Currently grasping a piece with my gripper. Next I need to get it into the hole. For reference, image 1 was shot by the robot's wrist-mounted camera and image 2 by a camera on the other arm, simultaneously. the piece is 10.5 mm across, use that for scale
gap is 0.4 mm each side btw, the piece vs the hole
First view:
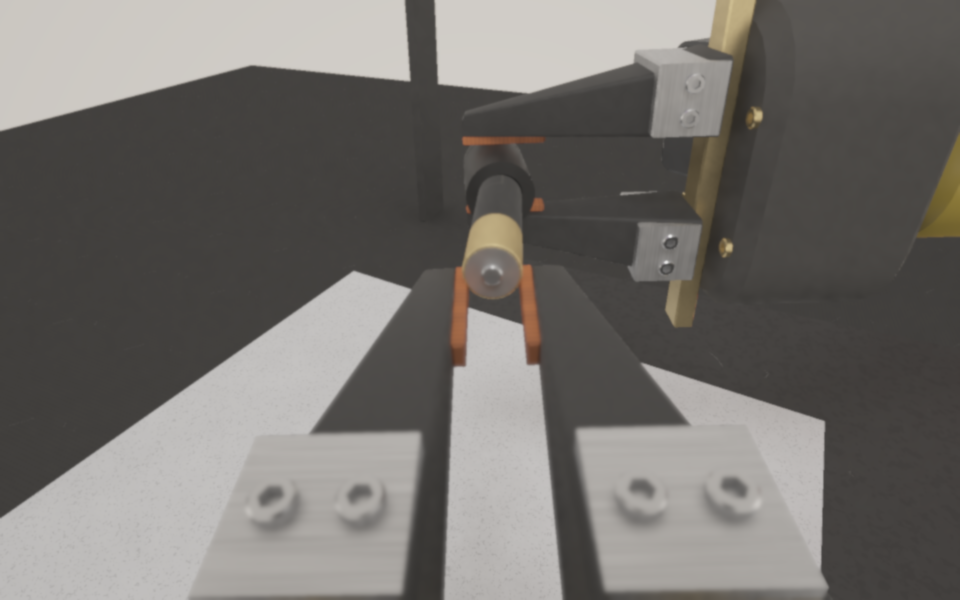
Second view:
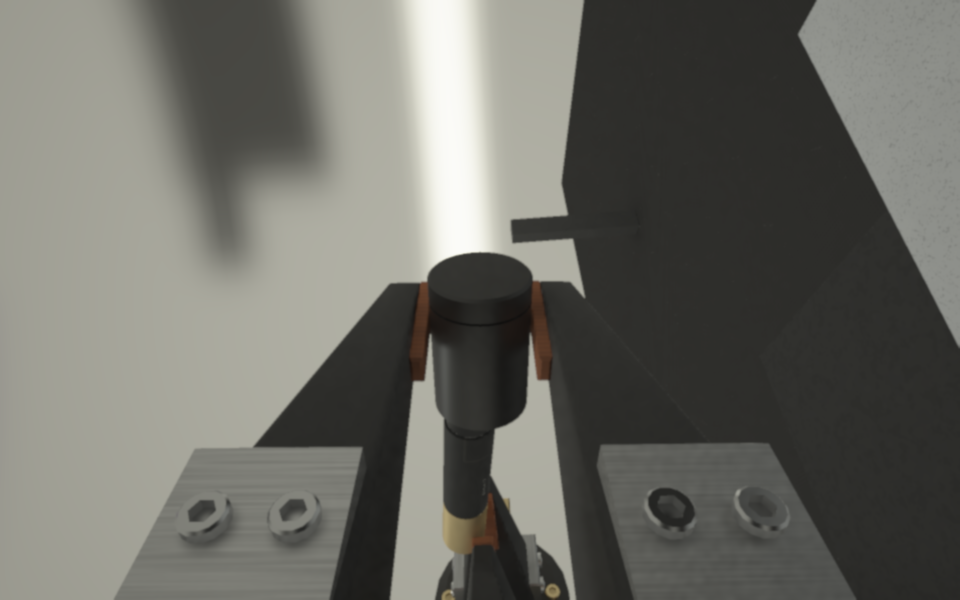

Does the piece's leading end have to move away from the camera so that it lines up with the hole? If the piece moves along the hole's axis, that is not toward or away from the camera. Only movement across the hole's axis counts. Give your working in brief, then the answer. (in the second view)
The second view: tip at [470, 418], hole at [481, 397]
The first view: tip at [499, 195], hole at [500, 196]
Let g be the gap along the axis, d the offset away from the second view's camera, and s the offset to the right in the second view
s ≈ -2.2 mm
In the second view it looks 4.0 mm out along the axis: 0.75 g - 0.66 d - 0.01 s = 4.0
In the first view it looks -0.2 mm across the axis (right is positive): -0.98 d - 0.21 s = -0.2
Solving: g = 5.9 mm, d = 0.7 mm
=> no
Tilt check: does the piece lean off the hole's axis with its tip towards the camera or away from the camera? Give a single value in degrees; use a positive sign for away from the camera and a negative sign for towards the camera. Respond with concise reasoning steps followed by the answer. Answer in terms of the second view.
Tip at [470, 418]
30 mm back along its center line: [465, 502]
If it were straight, that would be at [472, 515]
The difference has a component of 12.3 px away from the camera
At about 3.66 px/mm, that's 12.3 / 3.66 = 3.4 mm
Its tail end leans asin(3.4 / 30) = 7° that way, so its tip points towards the camera
=> -7
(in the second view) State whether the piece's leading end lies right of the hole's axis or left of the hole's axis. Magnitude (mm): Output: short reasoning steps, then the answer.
Tip at [470, 418], hole at [481, 397]
Gap along the axis ≈ 5.9 mm
Pushed straight in, it lands at [469, 395]
Its miss has a component of 11.6 px left
Scale that way ≈ 5.16 px/mm
Offset = 11.6 / 5.16 = 2.2 mm
=> 2.2 mm left
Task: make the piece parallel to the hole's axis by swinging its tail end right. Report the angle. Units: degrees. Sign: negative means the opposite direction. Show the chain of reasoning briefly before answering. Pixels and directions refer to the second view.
Tip at [470, 418]
30 mm back along its center line: [465, 502]
If it were straight, that would be at [472, 515]
The difference has a component of 7.0 px left
At about 4.33 px/mm, that's 7.0 / 4.33 = 1.6 mm
Its tail end leans asin(1.6 / 30) = 3° that way, so its tip points right
=> +3
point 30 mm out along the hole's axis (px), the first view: [512, 246]
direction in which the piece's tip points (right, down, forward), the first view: [0.06, -0.47, 0.88]
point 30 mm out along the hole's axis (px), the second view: [482, 500]
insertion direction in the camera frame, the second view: [-0.01, -0.86, -0.51]
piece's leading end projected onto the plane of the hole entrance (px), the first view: [497, 187]
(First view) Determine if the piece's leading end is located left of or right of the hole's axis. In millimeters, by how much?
0.2 mm left
